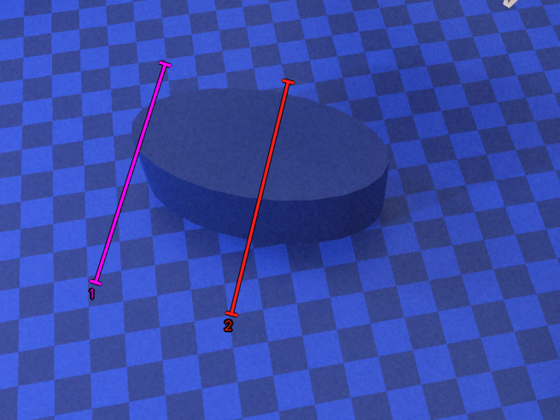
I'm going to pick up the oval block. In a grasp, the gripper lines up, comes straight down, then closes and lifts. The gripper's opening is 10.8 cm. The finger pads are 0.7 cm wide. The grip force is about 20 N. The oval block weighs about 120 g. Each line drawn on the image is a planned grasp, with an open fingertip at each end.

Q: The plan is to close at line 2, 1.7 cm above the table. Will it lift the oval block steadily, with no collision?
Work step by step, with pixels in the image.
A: Open fingertips: (231, 313) and (288, 81)
Way in: clear.
The fingers overlap it by 1.8 cm from their tips.
Width at the pads: 4.9 cm
Once gripped, the pads press on it head-on.
Weight: about 120 g
Center of mass: (261, 166), 0.2 cm horizontally from the middle of where it's gripped
The pads can hold that.
Answer: Yes.
